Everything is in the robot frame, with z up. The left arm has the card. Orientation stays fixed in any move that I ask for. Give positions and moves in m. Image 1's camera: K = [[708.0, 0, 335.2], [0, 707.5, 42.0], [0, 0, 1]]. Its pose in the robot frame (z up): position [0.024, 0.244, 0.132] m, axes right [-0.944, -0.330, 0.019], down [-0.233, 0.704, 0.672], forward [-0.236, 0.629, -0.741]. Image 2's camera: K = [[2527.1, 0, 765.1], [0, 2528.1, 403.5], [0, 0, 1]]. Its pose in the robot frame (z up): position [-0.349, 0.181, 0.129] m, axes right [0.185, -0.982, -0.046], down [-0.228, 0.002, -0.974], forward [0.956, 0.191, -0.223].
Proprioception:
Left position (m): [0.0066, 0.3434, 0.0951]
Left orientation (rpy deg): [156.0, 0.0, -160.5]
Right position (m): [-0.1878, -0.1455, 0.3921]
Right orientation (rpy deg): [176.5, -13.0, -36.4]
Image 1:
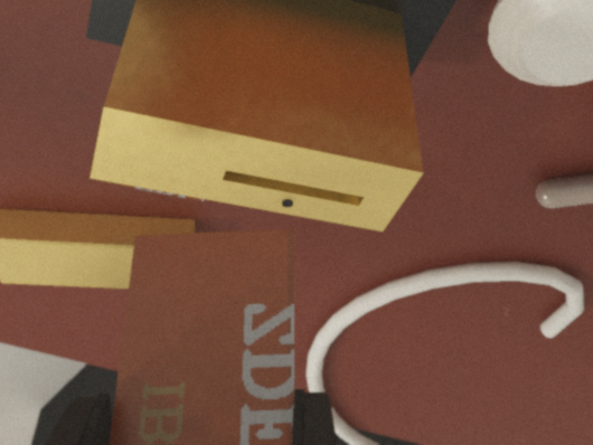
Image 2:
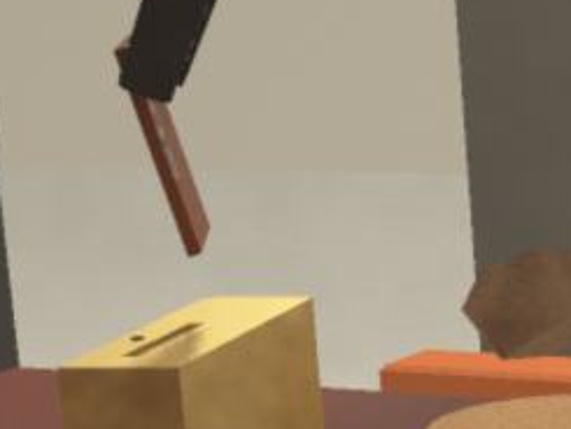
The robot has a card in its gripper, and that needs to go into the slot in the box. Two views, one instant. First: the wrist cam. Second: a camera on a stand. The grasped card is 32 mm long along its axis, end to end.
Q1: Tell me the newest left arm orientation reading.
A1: [156.0, 0.0, -160.5]
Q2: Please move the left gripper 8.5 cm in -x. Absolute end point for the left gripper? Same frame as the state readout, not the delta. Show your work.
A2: Now at [0.0066, 0.3434, 0.0951]
Move by [-0.0850, 0.0000, 0.0000]
x: 0.0066 - 0.0850 = -0.0784
y: 0.3434 + 0.0000 = 0.3434
z: 0.0951 + 0.0000 = 0.0951
Answer: [-0.0784, 0.3434, 0.0951]
